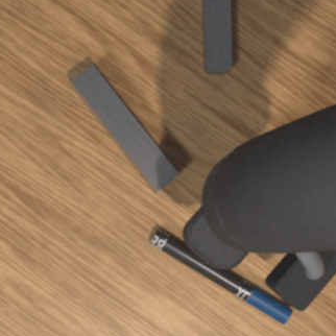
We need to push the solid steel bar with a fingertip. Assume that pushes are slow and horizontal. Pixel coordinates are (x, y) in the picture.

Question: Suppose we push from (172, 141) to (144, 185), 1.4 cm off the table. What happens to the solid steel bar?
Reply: It slides, and turns clockwise by about 30° (seen from above).

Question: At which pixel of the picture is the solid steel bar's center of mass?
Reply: (124, 129)

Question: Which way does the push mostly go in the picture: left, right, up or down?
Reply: down
